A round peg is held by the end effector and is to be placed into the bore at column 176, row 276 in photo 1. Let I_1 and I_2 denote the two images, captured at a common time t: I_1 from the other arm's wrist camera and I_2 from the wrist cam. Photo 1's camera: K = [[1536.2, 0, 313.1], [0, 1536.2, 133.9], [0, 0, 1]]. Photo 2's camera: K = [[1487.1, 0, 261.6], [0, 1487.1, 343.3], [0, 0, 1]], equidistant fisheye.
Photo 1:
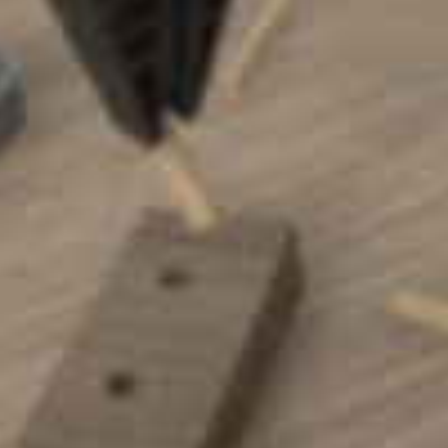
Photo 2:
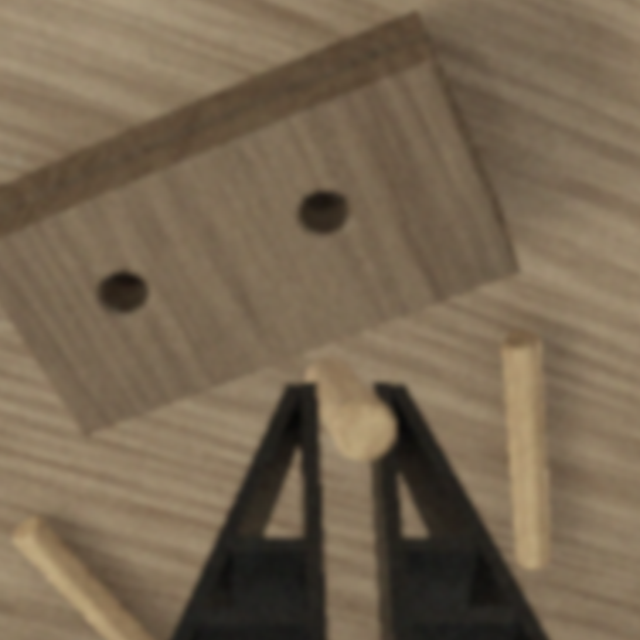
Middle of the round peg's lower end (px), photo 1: (208, 223)
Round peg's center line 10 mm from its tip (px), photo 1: (179, 171)
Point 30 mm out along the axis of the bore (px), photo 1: (148, 138)
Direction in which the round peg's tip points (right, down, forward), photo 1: [0.45, 0.87, 0.22]
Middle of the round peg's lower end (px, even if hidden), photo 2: (328, 379)
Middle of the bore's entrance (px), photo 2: (324, 214)
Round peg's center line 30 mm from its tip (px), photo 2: (353, 415)
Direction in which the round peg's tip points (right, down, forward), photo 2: [-0.03, -0.08, 1.00]
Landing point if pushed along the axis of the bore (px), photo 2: (322, 296)
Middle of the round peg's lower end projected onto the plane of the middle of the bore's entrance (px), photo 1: (222, 300)
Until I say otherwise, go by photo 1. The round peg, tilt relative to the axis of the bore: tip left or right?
Right
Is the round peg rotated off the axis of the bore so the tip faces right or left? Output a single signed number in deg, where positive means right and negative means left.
17
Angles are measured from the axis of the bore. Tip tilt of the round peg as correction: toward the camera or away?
As correction, the tip should be tilted 24° away from the camera.
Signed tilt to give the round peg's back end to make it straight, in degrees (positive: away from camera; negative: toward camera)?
-24°
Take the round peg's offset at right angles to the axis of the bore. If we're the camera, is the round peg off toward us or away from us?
toward us
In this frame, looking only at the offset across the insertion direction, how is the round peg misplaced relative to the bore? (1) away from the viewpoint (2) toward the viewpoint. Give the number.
2
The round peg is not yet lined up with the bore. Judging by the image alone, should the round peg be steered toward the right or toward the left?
Toward the left
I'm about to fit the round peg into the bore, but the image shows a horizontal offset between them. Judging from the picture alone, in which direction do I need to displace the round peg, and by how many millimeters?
Left, 7.0 mm.
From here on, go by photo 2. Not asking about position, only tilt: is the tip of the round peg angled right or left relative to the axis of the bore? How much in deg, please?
Left, 4 degrees
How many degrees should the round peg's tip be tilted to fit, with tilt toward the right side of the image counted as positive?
4°
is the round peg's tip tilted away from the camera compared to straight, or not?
yes
